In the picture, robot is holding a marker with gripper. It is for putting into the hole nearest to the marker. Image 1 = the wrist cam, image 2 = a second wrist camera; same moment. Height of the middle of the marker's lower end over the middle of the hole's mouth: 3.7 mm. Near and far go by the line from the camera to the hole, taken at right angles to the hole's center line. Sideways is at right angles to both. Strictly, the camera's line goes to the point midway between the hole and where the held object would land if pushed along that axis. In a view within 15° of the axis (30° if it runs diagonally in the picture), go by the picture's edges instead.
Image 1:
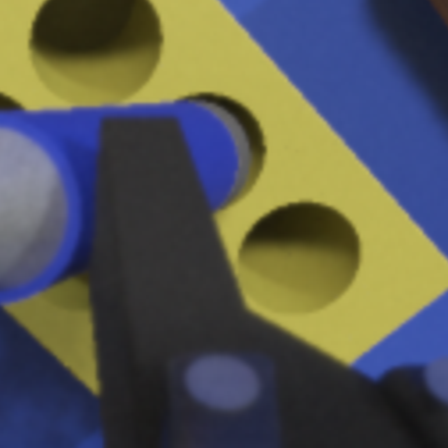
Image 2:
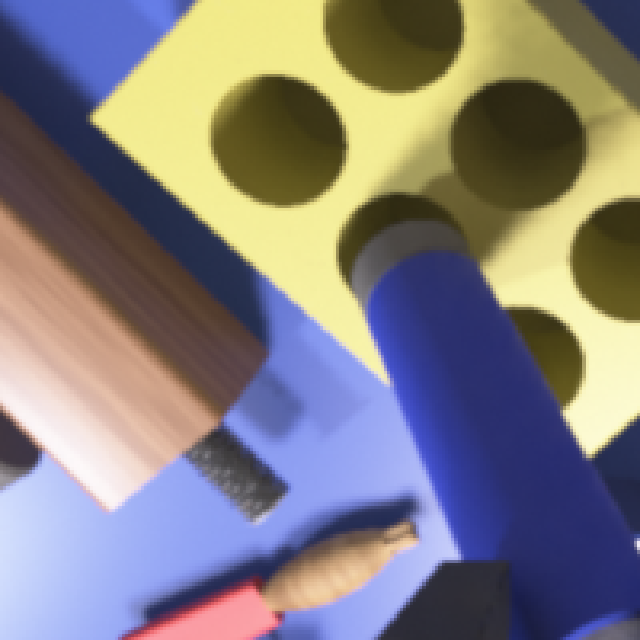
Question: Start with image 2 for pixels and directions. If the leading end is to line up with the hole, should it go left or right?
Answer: left
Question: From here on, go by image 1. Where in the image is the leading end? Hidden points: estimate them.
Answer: [193, 158]
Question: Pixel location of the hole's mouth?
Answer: [201, 155]
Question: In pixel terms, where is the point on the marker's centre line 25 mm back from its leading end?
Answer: [147, 170]
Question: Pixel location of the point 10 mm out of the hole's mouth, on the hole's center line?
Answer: [212, 176]
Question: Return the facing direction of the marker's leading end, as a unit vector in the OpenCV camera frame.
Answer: [0.40, -0.14, 0.91]
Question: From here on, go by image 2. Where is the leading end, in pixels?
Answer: [411, 269]
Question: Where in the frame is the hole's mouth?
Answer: [403, 256]
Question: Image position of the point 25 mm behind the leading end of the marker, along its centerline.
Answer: [459, 368]
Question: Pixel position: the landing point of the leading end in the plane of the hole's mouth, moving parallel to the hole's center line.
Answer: [416, 261]
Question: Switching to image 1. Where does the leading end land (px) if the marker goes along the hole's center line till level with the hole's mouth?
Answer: [189, 151]
